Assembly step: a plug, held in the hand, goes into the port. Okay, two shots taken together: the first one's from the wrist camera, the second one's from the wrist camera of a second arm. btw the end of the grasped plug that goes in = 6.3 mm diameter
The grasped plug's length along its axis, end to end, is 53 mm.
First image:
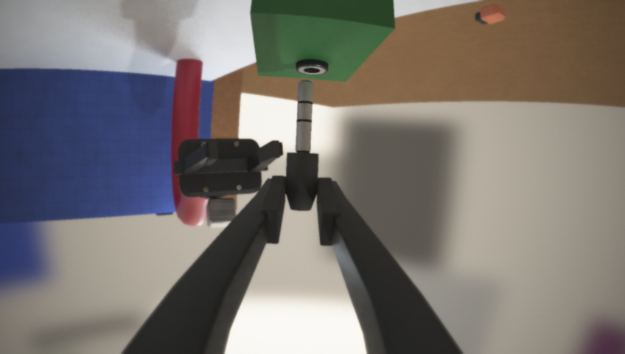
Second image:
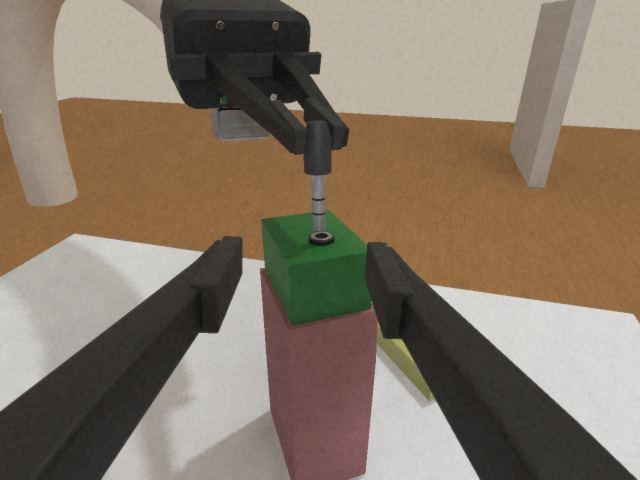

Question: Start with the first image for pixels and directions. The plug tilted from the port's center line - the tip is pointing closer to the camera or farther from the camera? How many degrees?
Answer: 0 degrees
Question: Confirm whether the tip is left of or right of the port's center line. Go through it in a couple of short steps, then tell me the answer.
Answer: Tip at (306, 81), port at (311, 70)
Gap along the axis ≈ 4.4 mm
Pushed straight in, it lands at (306, 71)
Its miss has a component of 5.4 px left
Scale that way ≈ 2.41 px/mm
Offset = 5.4 / 2.41 = 2.2 mm
Final answer: left
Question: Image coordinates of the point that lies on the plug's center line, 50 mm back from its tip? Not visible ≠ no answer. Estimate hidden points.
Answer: (300, 202)
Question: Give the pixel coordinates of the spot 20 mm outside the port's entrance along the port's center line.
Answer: (309, 117)
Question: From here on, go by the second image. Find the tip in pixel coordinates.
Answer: (319, 230)
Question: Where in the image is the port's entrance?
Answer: (321, 235)
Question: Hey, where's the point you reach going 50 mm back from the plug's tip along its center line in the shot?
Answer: (317, 128)
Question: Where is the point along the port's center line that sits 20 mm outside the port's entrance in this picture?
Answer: (320, 198)
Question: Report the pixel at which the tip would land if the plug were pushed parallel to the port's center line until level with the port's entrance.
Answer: (319, 238)
